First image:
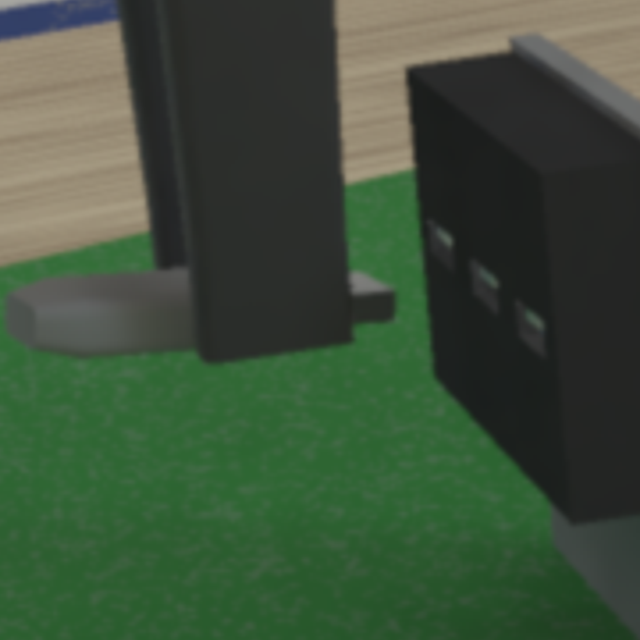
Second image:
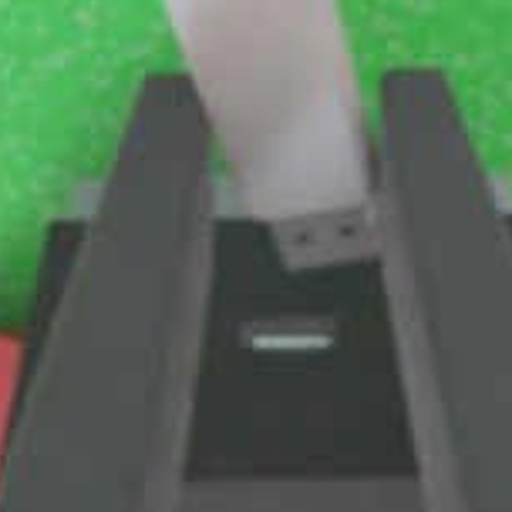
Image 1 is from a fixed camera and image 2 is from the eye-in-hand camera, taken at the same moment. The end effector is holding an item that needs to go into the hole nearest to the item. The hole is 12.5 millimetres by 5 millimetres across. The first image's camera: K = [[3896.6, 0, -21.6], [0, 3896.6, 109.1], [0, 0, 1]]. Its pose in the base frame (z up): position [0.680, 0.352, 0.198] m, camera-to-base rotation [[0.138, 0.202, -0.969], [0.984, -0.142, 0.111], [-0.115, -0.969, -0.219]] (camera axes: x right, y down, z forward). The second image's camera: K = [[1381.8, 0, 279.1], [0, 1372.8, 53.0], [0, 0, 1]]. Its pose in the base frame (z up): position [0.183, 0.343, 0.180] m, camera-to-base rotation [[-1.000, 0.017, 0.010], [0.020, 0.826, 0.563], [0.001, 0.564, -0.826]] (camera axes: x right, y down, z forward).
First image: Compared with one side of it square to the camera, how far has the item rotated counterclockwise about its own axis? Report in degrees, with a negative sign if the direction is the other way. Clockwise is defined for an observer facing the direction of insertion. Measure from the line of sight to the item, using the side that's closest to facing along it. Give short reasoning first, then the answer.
Across its tip, its midline runs from (376, 312) to (377, 280)
Square to the camera, that would run from (378, 312) to (375, 279)
So it's rolled about 15° clockwise
Final answer: -15
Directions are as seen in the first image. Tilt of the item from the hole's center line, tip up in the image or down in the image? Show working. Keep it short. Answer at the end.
Tip at (377, 296)
50 mm back along its center line: (33, 319)
If it were straight, that would be at (15, 351)
The difference has a component of 27.7 px up in the image
At about 7.53 px/mm, that's 27.7 / 7.53 = 3.7 mm
Its back end leans asin(3.7 / 50) = 4° that way, so its tip points down in the image
Final answer: Down
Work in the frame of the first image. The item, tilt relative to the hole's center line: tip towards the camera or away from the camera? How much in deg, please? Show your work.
If it were straight, the item would be seen about 78° from end-on
It's seen about 64° from end-on
Its back end leans 78 - 64 = 14° towards the camera, so its tip points away from the camera
Final answer: 14 degrees away
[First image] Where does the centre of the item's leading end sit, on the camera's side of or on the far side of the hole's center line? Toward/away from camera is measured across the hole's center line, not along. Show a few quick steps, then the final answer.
The first image: tip at (377, 296), hole at (484, 285)
The second image: tip at (333, 250), hole at (291, 332)
Let g be the gap along the axis, d the offset away from the first image's camera, and s the offset downward in the first image
s ≈ -0.8 mm
In the first image it looks 14.5 mm out along the axis: 0.97 g + 0.23 d = 14.5
In the second image it looks 5.5 mm across the axis (right is positive): 0.96 d - 0.27 s = 5.5
Solving: g = 13.6 mm, d = 5.5 mm
Final answer: Far side
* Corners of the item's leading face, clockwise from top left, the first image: (358, 270), (397, 290), (396, 322), (357, 302)
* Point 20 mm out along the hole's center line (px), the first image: (340, 307)
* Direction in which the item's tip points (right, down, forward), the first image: [0.94, -0.05, 0.34]
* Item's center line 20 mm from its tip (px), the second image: (297, 142)
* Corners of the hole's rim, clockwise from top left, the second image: (243, 319), (338, 317), (340, 345), (242, 347)
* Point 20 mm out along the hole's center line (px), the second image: (288, 216)
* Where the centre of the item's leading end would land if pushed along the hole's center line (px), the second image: (333, 327)
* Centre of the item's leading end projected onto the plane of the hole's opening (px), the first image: (474, 281)
